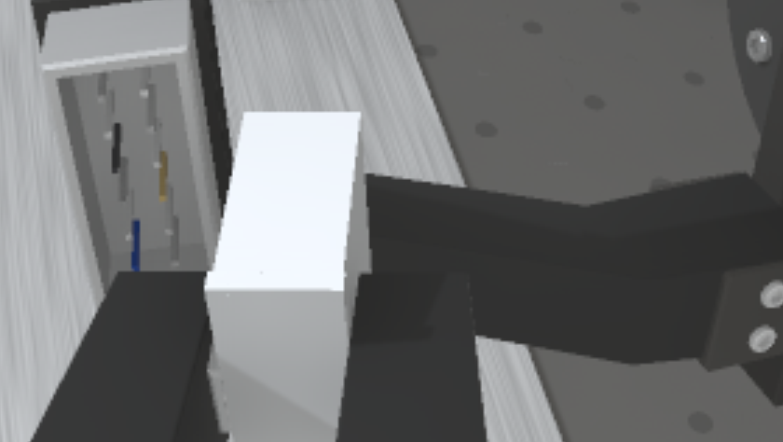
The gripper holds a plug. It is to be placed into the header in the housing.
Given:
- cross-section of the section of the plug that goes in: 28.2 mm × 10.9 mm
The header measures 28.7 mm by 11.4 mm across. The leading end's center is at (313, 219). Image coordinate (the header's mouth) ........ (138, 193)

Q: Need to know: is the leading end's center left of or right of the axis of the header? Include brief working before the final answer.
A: Leading end at (313, 219), header at (138, 193)
Gap along the axis ≈ 2.5 mm
Pushed straight in, it lands at (311, 204)
Its miss has a component of 172.2 px right
Scale that way ≈ 9.99 px/mm
Offset = 172.2 / 9.99 = 17.2 mm
Final answer: Right
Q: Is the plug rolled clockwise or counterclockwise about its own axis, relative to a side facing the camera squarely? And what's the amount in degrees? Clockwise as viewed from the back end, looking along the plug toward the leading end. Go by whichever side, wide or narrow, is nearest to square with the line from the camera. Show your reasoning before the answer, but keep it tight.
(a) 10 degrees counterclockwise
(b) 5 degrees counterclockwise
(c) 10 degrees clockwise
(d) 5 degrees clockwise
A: Across its leading end, its midline runs from (259, 219) to (368, 219)
Square to the camera, that would run from (259, 212) to (367, 226)
So it's rolled about 10° counterclockwise
Final answer: a
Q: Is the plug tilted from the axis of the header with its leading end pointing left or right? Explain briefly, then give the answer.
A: Leading end at (313, 219)
20 mm back along its center line: (294, 372)
If it were straight, that would be at (331, 353)
The difference has a component of 36.9 px left
At about 11.13 px/mm, that's 36.9 / 11.13 = 3.3 mm
Its back end leans asin(3.3 / 20) = 9° that way, so its leading end points right
Final answer: Right
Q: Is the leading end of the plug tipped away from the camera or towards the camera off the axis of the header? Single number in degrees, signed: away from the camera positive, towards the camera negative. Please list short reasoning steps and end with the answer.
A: Leading end at (313, 219)
20 mm back along its center line: (294, 372)
If it were straight, that would be at (331, 353)
The difference has a component of 19.7 px away from the camera
At about 8.28 px/mm, that's 19.7 / 8.28 = 2.4 mm
Its back end leans asin(2.4 / 20) = 7° that way, so its leading end points towards the camera
Final answer: -7
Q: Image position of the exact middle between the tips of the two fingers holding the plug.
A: (295, 342)
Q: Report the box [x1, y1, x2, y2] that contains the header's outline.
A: [56, 62, 214, 310]
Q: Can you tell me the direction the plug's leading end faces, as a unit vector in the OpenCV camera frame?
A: [0.01, -0.76, 0.65]
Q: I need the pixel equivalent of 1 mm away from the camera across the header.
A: 8.2
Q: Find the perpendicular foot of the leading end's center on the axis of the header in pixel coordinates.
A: (138, 208)
